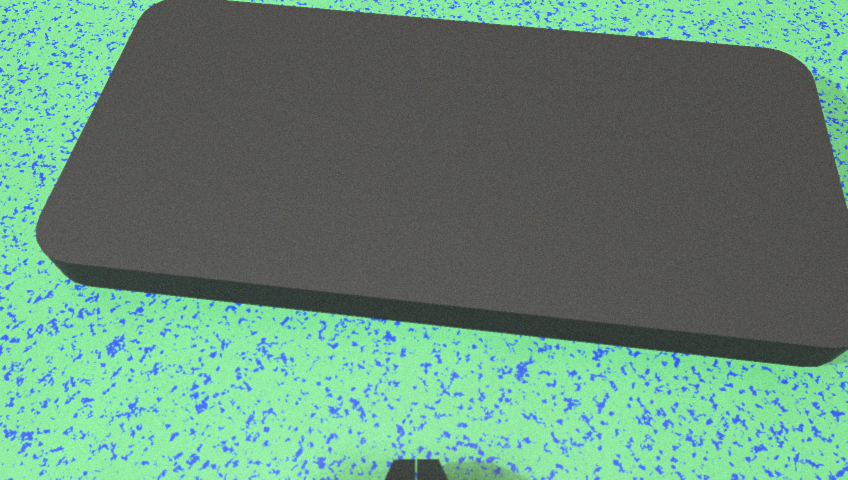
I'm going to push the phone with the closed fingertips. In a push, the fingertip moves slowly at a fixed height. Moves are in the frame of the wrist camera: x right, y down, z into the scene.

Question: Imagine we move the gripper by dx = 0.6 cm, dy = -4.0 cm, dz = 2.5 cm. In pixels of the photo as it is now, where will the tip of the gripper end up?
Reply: [447, 224]

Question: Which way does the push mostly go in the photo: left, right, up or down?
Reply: up

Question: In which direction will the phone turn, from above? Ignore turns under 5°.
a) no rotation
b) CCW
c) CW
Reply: a
